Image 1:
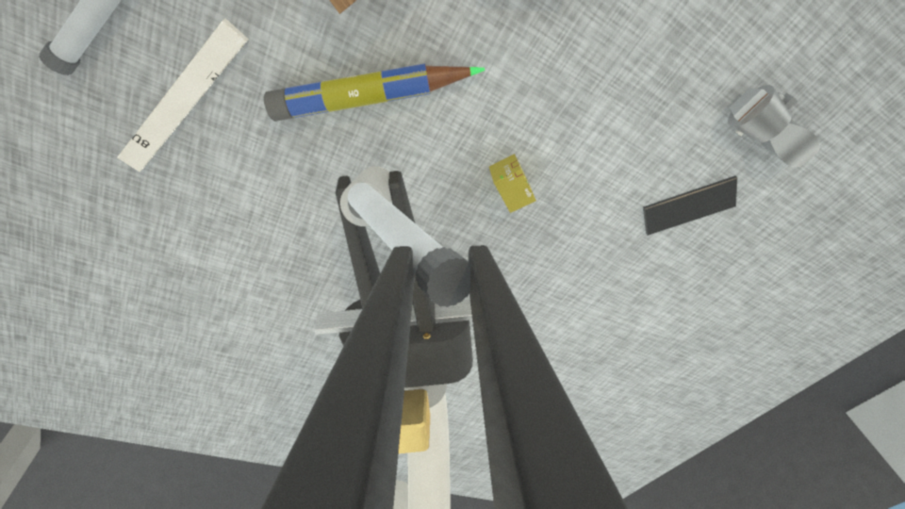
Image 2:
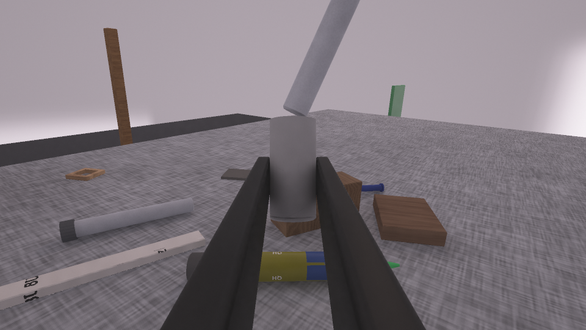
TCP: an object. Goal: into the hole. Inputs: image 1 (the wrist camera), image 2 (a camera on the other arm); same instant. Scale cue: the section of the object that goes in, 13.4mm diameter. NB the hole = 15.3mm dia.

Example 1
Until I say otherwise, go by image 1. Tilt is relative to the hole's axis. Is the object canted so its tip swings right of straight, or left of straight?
Left
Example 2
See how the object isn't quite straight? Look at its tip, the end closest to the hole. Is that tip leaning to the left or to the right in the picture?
Left
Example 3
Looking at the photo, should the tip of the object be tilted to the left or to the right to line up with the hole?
To the right.
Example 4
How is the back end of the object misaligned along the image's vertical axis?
Tilted down
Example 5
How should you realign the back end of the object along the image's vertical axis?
Tilt it up
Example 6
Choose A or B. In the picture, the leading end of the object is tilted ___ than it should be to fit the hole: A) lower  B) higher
B
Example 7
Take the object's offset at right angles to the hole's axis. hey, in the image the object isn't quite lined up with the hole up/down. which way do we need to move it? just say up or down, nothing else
down
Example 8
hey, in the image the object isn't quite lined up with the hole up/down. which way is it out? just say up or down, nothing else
up
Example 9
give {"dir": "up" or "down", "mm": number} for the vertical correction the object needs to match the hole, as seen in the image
{"dir": "down", "mm": 5.7}
